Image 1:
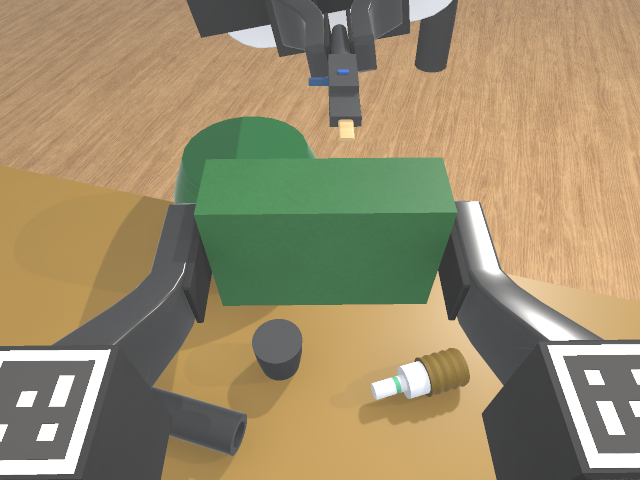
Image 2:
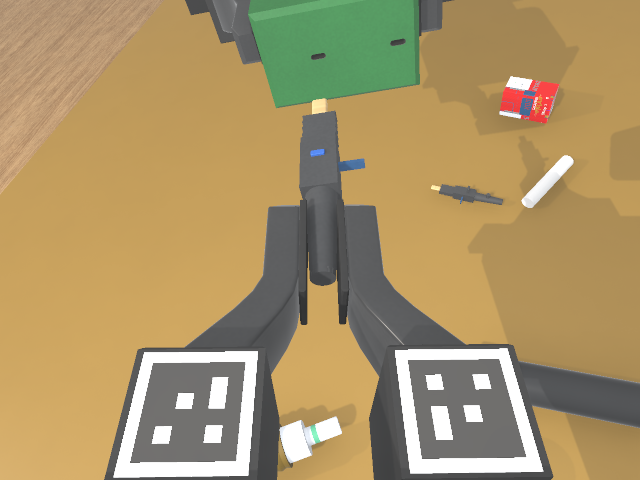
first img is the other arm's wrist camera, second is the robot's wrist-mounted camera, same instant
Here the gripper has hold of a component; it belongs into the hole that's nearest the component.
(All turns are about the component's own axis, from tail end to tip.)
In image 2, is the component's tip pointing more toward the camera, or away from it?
away
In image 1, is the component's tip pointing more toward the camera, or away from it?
toward
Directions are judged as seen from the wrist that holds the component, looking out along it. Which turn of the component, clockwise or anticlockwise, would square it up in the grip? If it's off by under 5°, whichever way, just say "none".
clockwise
